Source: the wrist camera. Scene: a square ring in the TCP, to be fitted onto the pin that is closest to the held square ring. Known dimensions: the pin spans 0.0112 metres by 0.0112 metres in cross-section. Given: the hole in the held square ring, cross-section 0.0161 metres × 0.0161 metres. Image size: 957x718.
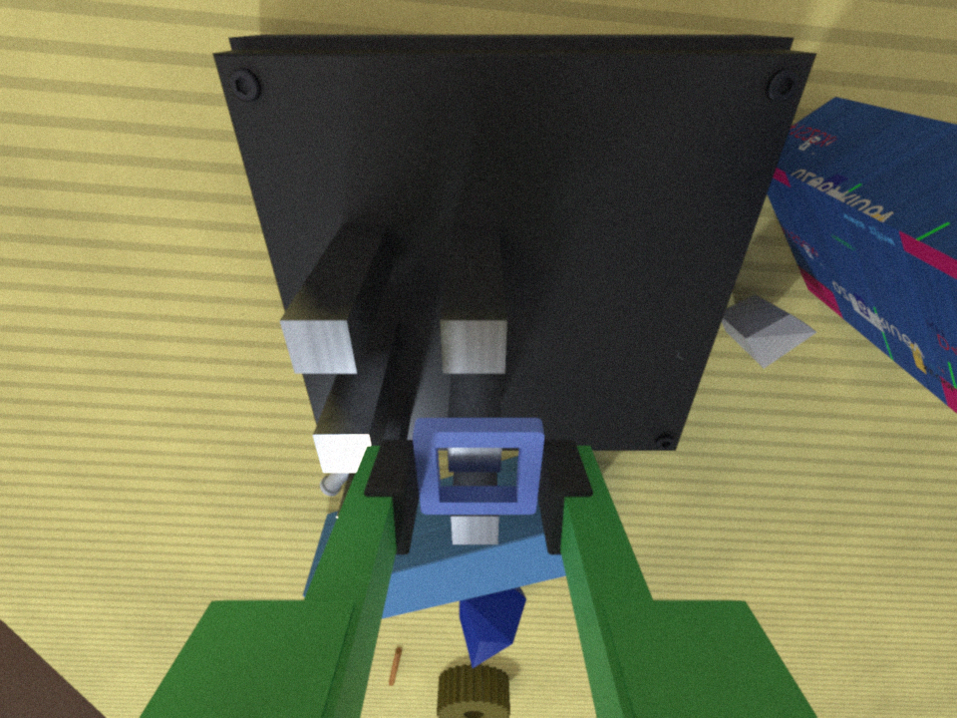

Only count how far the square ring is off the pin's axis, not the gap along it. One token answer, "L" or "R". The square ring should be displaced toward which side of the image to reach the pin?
L
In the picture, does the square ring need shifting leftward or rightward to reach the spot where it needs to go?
It needs shifting leftward.
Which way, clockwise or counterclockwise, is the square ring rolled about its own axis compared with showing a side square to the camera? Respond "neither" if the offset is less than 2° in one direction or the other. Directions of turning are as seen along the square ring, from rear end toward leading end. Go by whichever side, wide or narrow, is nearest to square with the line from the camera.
neither
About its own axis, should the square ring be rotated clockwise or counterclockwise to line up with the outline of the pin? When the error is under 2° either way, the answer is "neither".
neither
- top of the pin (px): [474, 454]
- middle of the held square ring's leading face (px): [478, 460]
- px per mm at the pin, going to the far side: 3.3
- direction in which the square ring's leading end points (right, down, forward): [0.00, -0.59, 0.81]
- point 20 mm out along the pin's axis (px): [473, 541]
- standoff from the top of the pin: 2 mm
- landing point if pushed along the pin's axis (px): [478, 452]
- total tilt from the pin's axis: 0°
